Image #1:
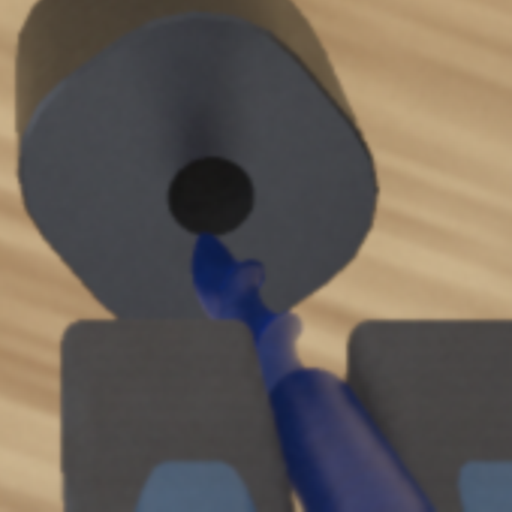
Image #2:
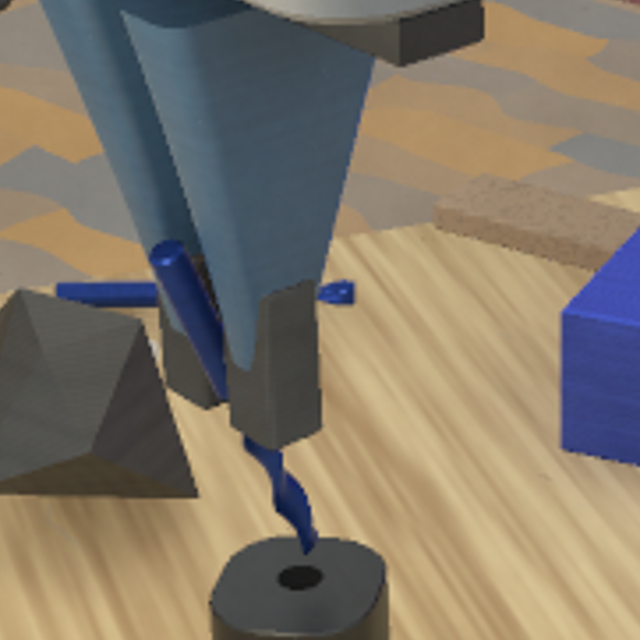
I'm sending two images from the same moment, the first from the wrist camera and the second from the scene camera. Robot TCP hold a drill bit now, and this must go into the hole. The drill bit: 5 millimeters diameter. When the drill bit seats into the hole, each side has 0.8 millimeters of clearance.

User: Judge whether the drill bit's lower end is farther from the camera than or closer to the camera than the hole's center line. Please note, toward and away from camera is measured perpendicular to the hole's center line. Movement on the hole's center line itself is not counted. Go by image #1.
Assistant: farther

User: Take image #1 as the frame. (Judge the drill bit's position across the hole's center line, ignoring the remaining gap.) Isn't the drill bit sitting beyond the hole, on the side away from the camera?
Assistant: Yes

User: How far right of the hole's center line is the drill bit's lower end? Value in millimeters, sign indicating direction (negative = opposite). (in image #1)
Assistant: 0

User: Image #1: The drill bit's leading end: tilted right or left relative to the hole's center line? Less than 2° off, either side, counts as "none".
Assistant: left

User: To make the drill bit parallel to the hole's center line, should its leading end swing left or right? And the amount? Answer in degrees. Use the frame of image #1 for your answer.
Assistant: 5° right

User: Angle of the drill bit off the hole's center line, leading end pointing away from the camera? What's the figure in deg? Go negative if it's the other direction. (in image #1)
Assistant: 20

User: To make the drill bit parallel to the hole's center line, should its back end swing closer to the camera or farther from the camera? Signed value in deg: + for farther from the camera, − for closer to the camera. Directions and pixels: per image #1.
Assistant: 20
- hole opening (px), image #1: (211, 197)
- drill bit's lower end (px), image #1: (220, 264)
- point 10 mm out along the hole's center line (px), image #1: (231, 280)
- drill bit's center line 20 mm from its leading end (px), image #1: (271, 350)
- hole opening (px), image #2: (300, 577)
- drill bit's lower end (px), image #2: (309, 541)
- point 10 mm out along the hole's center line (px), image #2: (296, 518)
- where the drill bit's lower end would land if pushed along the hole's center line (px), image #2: (311, 572)
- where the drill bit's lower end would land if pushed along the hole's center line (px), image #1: (210, 221)
